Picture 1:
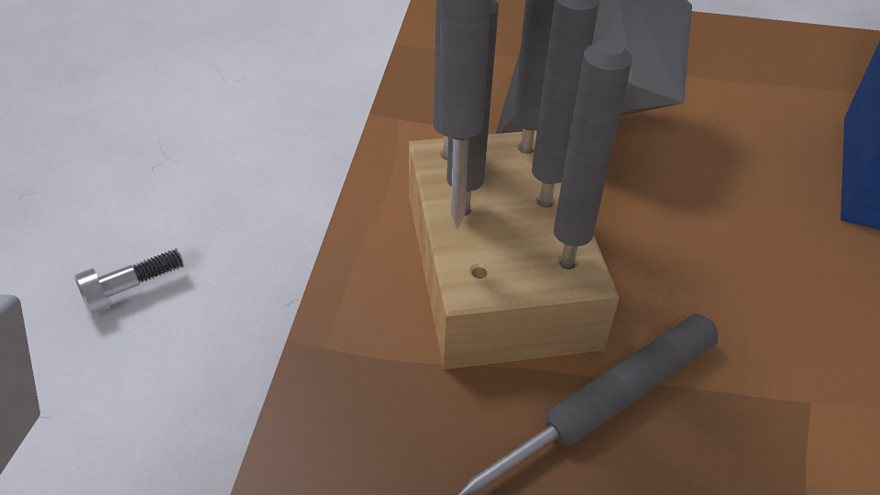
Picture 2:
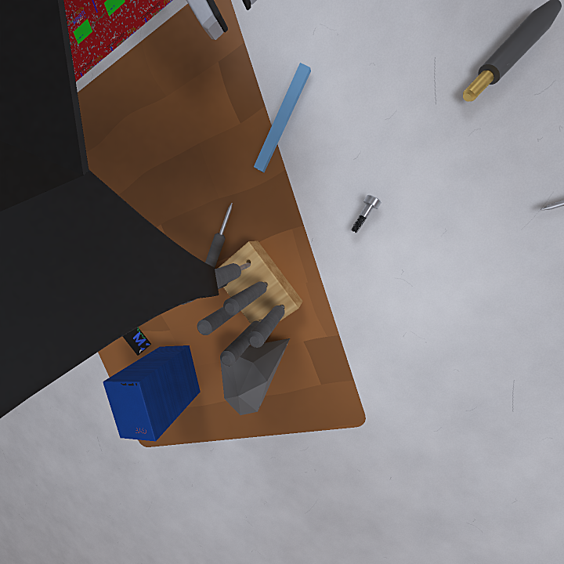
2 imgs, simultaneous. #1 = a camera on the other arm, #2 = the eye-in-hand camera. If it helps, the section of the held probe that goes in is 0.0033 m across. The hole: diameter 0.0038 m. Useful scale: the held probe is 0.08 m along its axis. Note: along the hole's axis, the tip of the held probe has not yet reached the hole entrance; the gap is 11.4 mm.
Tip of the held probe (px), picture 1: [457, 228]
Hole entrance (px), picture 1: [479, 270]
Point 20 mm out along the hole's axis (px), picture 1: [485, 211]
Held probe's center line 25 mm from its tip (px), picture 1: [460, 142]
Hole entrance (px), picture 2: [248, 262]
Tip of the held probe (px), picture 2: [250, 263]
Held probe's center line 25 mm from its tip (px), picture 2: [237, 269]
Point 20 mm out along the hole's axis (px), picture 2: [237, 265]
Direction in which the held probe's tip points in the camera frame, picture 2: [0.22, -0.23, 0.95]
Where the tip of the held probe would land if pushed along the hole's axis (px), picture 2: [256, 262]
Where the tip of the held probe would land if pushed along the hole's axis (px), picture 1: [455, 261]

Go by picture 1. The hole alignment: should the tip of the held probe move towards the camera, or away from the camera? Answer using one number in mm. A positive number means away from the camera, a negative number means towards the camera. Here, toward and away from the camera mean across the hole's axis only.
-2.5

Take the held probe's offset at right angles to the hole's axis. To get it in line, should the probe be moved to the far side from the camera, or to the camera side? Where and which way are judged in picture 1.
To the camera side, 2.5 mm.

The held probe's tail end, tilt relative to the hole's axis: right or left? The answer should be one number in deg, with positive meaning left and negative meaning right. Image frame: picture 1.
0.9

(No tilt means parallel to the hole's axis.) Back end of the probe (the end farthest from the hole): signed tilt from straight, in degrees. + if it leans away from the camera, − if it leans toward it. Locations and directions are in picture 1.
2.1°

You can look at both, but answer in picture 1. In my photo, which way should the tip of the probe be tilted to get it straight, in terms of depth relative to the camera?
Away from the camera
